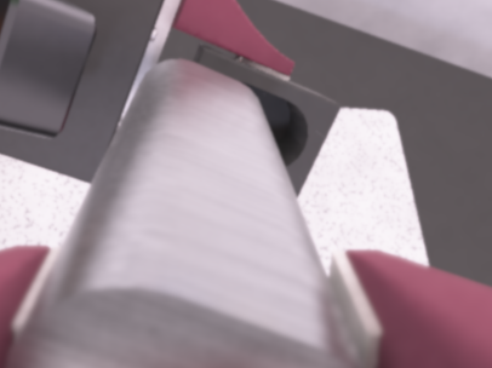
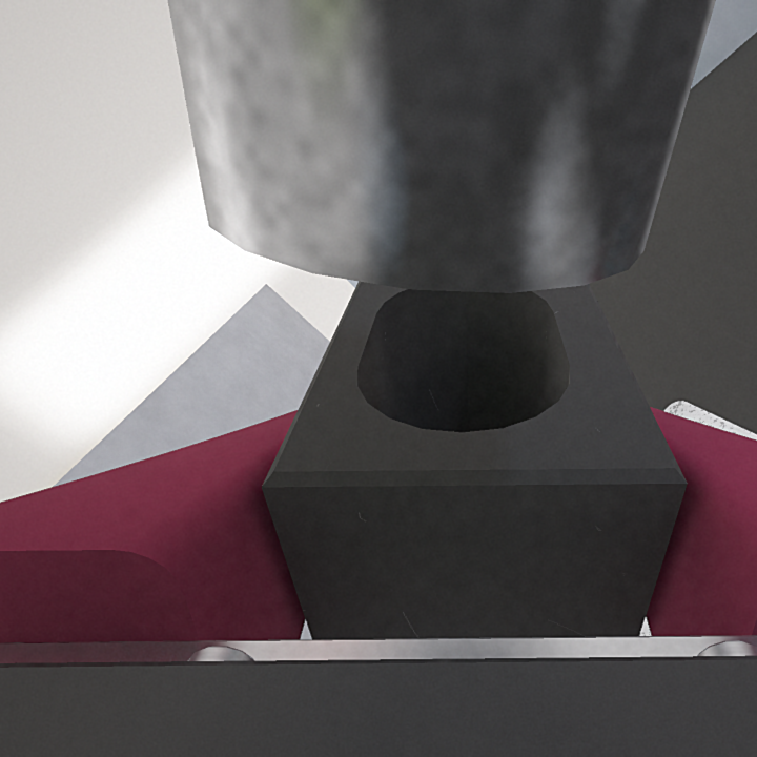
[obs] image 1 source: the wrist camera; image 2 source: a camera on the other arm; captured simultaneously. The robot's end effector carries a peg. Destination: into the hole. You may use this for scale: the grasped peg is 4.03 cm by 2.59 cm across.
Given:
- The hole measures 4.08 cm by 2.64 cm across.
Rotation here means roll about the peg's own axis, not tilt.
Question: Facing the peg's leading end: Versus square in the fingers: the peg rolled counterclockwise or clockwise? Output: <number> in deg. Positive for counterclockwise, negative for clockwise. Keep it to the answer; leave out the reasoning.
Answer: 22.5
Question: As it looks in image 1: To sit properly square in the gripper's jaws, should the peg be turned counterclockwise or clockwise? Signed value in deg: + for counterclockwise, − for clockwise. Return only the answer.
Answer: 22.5
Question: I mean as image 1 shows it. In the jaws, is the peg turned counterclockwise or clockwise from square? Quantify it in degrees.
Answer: 22.5 degrees clockwise
